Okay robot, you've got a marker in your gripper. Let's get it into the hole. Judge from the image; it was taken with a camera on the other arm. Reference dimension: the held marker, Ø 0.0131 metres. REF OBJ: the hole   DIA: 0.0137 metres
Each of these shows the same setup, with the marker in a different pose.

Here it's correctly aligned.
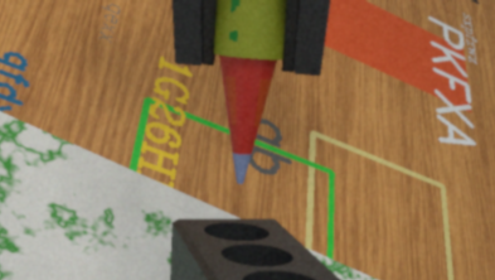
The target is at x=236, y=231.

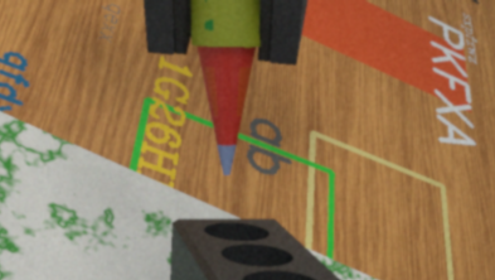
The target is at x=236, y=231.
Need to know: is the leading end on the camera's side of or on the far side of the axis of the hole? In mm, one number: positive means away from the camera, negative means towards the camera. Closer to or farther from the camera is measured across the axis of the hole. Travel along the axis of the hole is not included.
-1

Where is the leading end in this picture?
x=226, y=174

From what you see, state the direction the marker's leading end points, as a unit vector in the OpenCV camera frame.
[-0.02, 0.94, 0.35]

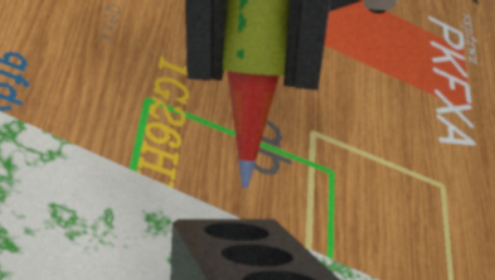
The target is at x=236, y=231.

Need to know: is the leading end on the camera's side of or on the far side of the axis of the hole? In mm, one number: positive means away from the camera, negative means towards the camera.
14

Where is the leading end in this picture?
x=245, y=187

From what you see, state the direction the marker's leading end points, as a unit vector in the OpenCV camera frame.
[-0.08, 0.94, 0.33]

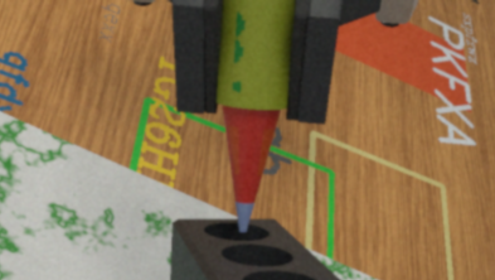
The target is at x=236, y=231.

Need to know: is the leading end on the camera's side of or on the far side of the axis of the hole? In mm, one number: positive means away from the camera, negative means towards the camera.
-6

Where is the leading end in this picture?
x=242, y=231

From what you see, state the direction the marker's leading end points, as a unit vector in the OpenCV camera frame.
[-0.08, 0.93, 0.36]

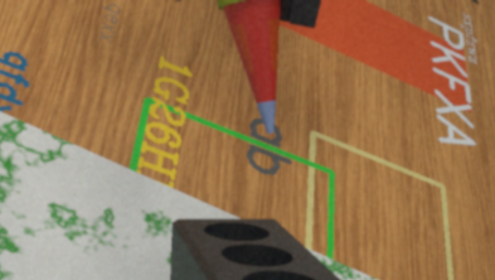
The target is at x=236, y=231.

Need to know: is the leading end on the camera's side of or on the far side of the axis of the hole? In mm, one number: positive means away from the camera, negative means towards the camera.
2

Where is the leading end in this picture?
x=270, y=133

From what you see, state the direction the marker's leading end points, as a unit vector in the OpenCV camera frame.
[0.15, 0.95, 0.27]

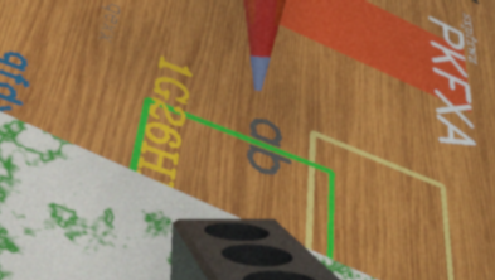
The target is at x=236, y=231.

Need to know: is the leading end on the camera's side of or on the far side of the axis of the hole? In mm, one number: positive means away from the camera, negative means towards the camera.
-1

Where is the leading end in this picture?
x=257, y=90

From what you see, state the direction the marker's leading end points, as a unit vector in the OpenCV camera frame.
[-0.08, 0.93, 0.36]

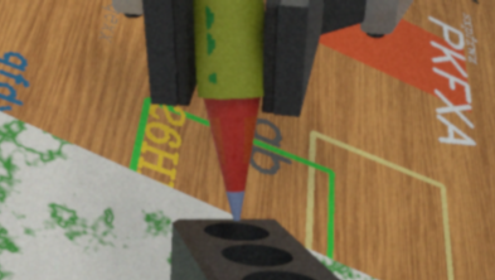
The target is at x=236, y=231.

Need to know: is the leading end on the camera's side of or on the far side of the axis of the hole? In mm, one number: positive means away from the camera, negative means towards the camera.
-2

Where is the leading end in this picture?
x=236, y=220

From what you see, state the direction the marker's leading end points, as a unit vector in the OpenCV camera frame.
[0.02, 0.94, 0.35]

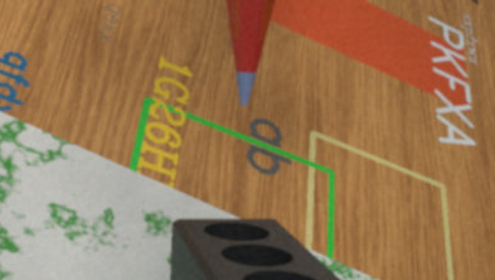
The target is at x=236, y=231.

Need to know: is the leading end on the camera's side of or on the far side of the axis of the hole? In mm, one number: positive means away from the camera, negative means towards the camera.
-5

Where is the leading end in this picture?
x=243, y=104

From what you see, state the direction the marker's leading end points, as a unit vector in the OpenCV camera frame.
[-0.08, 0.90, 0.42]
